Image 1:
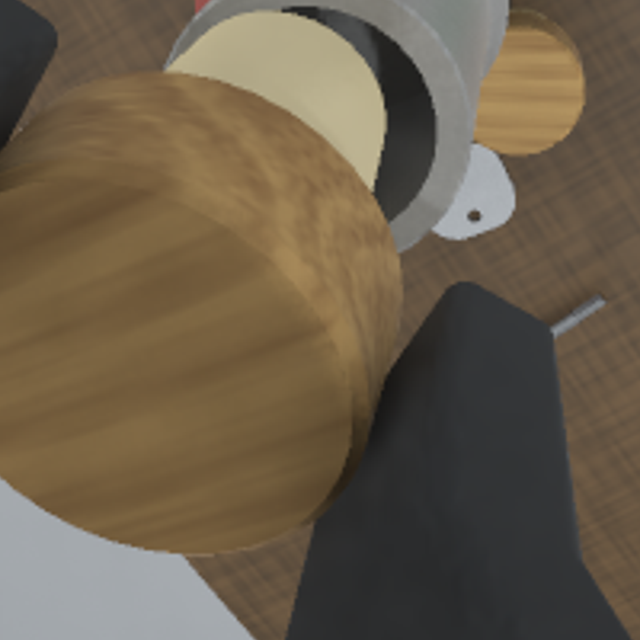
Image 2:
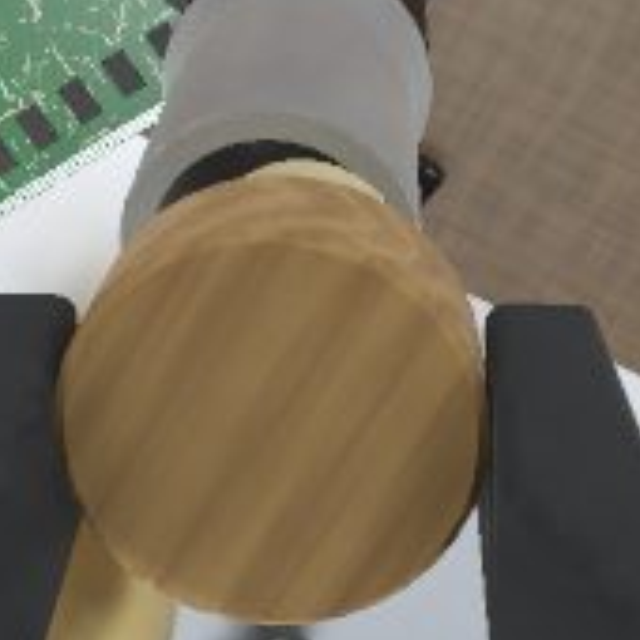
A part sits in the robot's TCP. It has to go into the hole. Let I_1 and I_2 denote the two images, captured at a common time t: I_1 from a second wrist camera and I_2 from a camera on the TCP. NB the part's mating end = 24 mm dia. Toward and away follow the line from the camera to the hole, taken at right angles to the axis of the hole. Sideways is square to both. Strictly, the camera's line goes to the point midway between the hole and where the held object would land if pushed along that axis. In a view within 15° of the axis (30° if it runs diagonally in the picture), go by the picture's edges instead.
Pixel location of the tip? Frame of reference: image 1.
[279, 112]
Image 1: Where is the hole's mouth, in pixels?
[311, 128]
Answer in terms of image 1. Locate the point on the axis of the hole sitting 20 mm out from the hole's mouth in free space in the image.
[273, 205]
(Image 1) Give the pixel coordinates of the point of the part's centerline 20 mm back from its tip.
[222, 211]
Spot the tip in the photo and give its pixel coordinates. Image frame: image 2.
[302, 259]
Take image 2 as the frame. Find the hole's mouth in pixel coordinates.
[269, 251]
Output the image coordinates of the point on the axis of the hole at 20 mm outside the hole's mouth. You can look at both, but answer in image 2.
[254, 342]
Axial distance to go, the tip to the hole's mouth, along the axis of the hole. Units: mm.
1 mm
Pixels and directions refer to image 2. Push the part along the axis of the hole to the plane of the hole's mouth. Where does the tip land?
[303, 253]
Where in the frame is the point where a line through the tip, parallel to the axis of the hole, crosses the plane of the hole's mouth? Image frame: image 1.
[281, 107]
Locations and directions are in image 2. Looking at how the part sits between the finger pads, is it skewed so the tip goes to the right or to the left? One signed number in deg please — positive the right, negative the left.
0
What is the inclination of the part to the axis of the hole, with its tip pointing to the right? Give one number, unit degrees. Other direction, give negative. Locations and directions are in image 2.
1
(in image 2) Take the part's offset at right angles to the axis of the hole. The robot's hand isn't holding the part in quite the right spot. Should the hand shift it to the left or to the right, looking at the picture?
It should shift it to the left.
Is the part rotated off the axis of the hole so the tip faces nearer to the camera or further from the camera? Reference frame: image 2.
further
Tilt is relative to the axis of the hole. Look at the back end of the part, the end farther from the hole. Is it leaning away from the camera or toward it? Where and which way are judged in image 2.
Toward it
